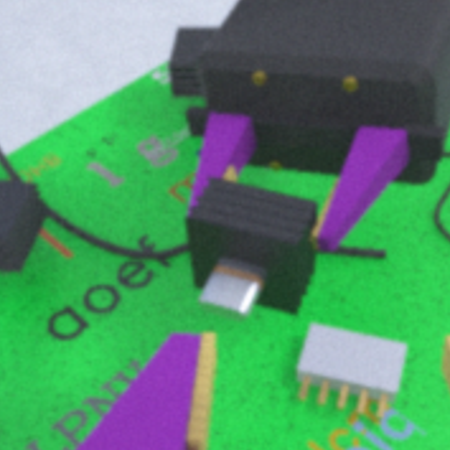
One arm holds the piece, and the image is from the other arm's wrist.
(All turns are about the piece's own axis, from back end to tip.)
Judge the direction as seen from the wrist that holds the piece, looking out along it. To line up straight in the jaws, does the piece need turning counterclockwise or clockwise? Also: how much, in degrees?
clockwise, 8 deg
